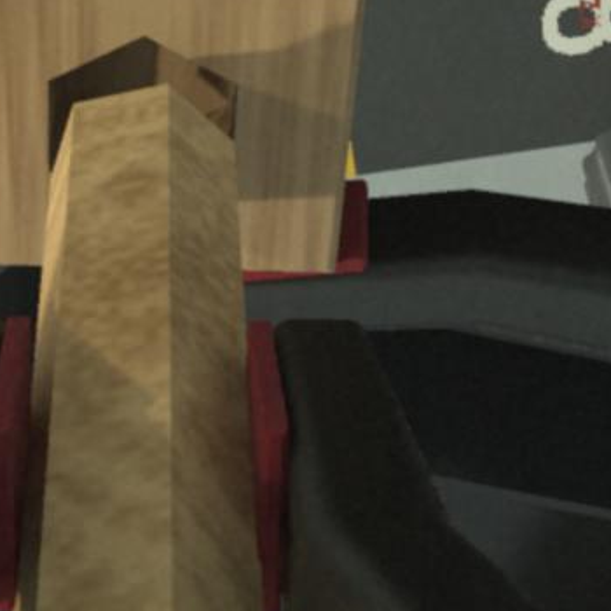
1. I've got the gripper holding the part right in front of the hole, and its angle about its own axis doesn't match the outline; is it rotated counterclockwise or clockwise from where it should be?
It's rotated 14° clockwise from where it should be.
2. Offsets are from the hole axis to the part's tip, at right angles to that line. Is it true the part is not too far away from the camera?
No
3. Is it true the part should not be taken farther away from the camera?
Yes
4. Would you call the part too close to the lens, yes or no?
No
